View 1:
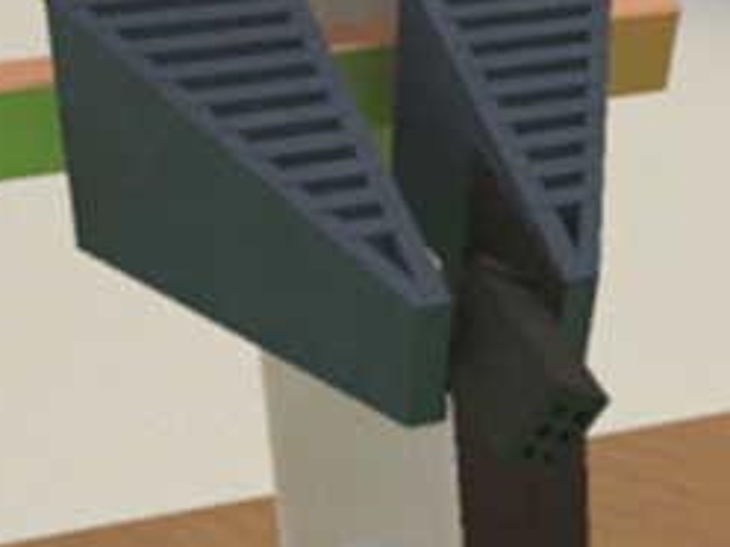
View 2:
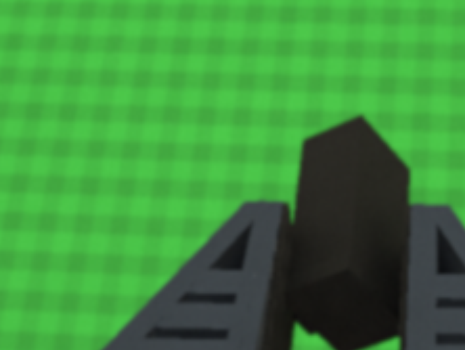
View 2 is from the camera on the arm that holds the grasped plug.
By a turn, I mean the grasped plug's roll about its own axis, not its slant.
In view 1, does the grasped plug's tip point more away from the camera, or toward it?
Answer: Toward

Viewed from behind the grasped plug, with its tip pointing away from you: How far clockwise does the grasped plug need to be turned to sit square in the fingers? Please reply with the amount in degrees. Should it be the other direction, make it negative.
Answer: +32

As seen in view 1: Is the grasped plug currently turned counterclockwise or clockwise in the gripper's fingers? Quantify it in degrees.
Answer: 32° clockwise
